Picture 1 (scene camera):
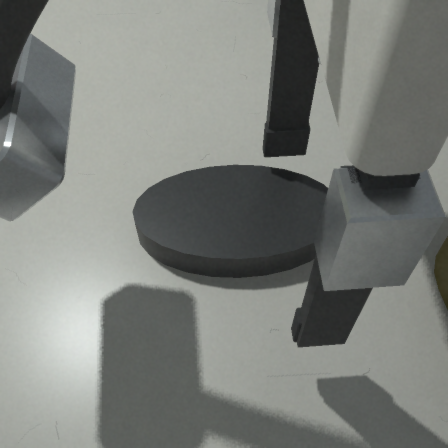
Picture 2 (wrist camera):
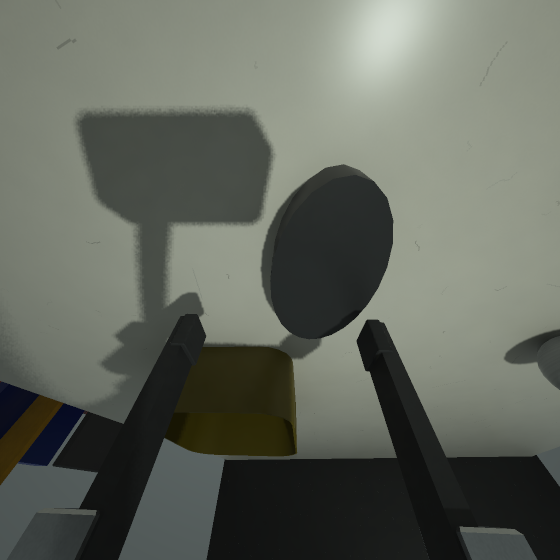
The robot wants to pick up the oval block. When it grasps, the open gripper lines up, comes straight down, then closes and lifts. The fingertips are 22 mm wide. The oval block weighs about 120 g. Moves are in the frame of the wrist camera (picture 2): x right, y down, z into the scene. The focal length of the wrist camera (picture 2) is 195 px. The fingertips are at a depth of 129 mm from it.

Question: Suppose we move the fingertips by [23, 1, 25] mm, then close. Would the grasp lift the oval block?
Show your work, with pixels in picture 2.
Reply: Open fingertips: [244, 319] and [376, 324]
Their height above the table: 14 mm
Way in: clear.
The fingers overlap it by 8 mm from their tips.
Width at the pads: 51 mm
Once gripped, the pads press on it about 25° from head-on.
Weight: about 120 g
Center of mass: [322, 273], 47 mm horizontally from the middle of where it's gripped
The pads can hold that.
Answer: Yes.

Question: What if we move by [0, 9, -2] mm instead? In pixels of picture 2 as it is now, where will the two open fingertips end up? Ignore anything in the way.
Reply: [200, 339] and [362, 344]

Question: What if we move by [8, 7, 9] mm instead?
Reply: [218, 333] and [367, 338]
